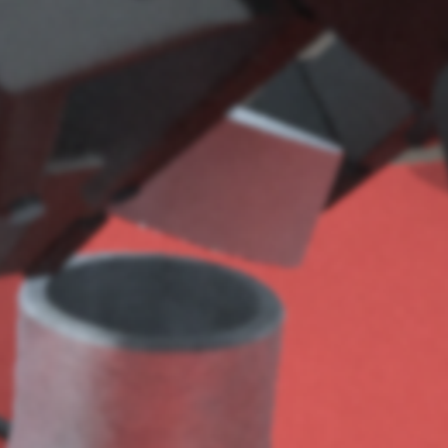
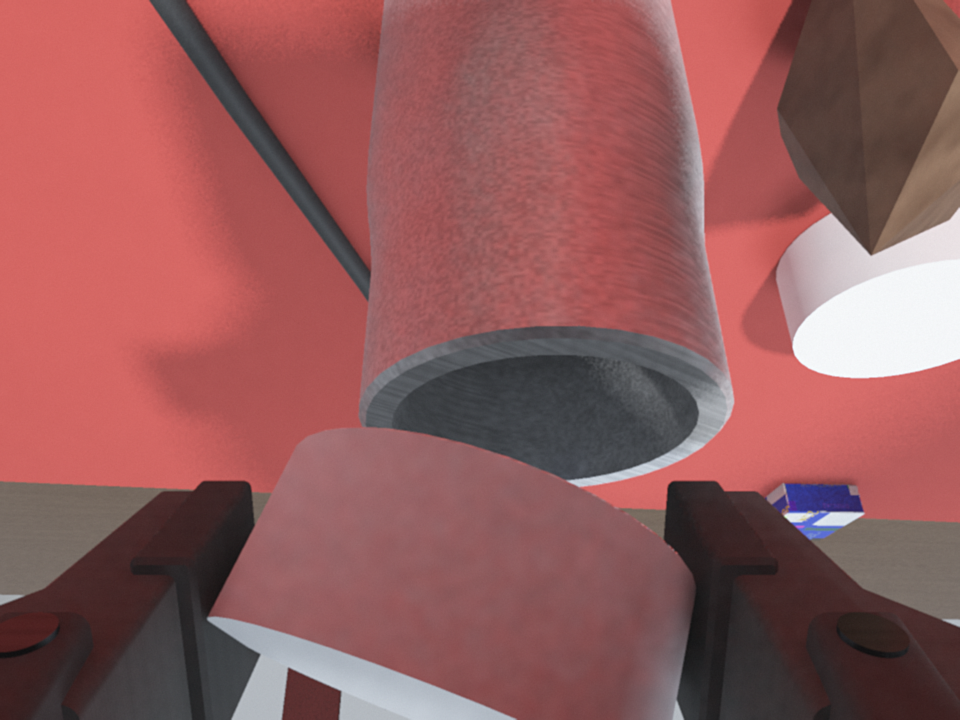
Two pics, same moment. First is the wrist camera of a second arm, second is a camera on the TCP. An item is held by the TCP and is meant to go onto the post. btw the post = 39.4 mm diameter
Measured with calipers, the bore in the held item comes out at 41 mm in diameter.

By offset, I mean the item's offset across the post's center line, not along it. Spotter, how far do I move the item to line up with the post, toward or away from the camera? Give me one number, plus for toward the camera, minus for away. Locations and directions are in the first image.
+8.9 mm
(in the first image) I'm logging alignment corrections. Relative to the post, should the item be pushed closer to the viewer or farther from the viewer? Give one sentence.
It should be pushed closer to the viewer.
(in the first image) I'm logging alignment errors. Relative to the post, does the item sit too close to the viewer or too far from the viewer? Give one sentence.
It sits too far from the viewer.
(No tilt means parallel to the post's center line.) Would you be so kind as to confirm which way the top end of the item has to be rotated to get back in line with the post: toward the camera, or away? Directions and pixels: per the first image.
Toward
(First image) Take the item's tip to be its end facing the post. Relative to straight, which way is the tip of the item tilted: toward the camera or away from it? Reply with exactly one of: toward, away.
toward
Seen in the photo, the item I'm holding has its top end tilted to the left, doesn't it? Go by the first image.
No
